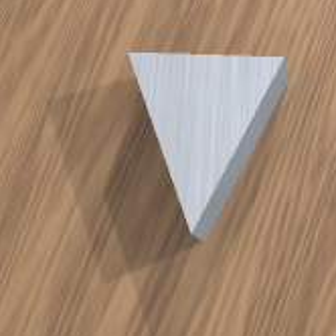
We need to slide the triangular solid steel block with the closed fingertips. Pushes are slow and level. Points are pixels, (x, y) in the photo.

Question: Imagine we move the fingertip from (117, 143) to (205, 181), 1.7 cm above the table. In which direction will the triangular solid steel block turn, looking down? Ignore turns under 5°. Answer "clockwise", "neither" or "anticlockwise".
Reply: anticlockwise
